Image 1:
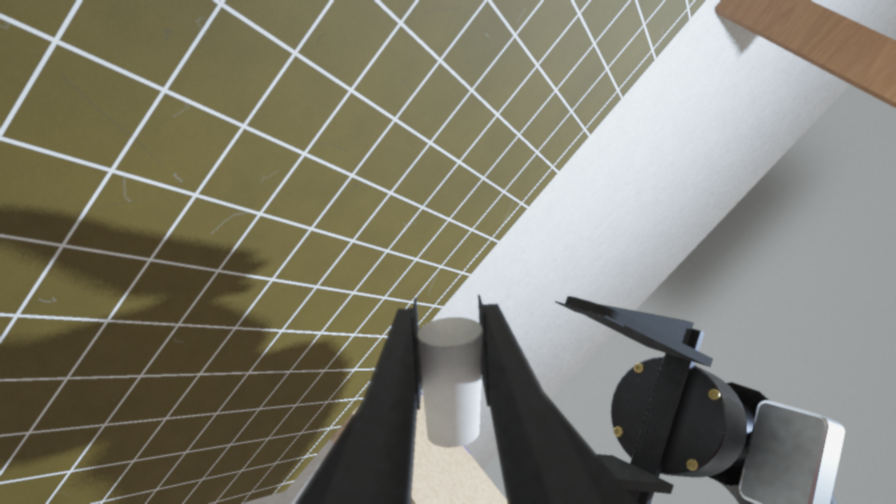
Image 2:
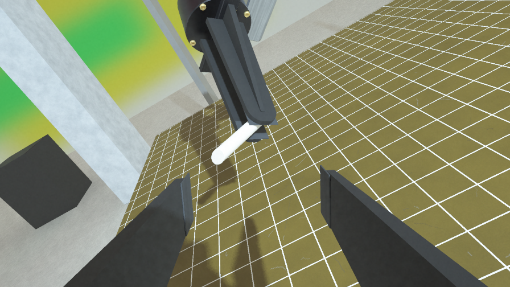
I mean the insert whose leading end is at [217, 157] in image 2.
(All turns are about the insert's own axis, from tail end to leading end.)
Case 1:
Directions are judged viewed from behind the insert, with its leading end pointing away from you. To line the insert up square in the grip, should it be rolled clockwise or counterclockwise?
Clockwise
